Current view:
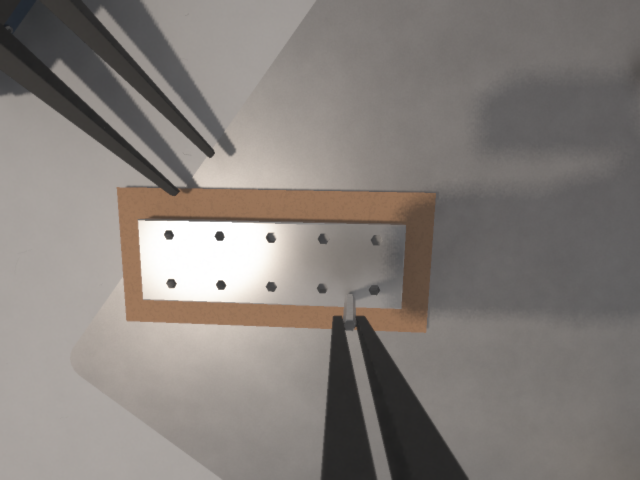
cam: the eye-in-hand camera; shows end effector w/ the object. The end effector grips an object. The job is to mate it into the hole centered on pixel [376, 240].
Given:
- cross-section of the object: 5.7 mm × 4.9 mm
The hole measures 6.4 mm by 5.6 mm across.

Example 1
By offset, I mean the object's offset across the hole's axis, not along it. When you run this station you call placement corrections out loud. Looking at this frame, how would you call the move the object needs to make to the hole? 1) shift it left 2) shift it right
2

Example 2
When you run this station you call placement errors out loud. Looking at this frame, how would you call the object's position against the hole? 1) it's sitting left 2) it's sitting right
1

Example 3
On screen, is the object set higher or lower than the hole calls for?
lower

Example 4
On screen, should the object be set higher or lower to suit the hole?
higher

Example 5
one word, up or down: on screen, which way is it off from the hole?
down

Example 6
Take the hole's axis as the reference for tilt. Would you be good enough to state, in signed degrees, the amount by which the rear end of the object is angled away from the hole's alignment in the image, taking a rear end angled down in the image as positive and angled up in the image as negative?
-1.8°

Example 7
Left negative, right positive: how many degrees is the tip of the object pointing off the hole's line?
3.2°

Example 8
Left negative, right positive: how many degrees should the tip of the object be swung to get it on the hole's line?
-3.2°

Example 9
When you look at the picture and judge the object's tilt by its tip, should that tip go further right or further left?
The tip should go further left.
